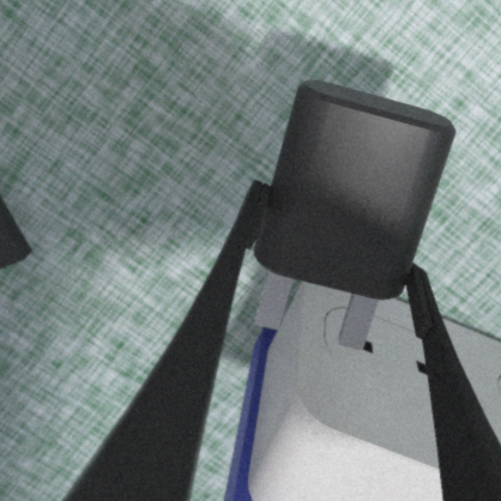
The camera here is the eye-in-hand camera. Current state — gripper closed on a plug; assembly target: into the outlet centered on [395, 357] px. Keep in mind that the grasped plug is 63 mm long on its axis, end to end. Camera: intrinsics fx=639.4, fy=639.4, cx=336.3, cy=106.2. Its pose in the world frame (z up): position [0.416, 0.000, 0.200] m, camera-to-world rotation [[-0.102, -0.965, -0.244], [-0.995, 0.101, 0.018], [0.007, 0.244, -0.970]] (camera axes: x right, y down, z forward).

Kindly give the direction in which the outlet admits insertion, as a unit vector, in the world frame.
[-0.86, 0.51, 0.00]
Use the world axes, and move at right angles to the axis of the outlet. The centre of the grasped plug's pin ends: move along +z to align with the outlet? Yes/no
No
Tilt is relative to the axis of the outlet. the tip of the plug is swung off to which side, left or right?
right
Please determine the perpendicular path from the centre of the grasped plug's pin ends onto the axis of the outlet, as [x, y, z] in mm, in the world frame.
[-15.4, -26.4, -18.8]
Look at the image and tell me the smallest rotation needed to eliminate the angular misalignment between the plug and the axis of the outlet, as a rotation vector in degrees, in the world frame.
[-1, -1, -9]
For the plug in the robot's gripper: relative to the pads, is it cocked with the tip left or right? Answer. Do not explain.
Right
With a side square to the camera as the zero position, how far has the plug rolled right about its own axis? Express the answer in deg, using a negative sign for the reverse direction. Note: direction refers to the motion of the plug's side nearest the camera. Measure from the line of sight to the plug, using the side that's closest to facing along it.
8
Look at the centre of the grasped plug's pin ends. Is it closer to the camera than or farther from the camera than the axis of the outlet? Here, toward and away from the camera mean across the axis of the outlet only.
Closer
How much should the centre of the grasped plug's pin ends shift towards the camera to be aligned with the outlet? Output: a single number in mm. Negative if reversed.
-27
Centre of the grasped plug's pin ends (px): (308, 334)
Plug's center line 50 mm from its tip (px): (363, 153)
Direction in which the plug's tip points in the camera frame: [-0.27, 0.94, 0.21]
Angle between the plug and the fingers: 92°
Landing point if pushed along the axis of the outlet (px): (295, 360)
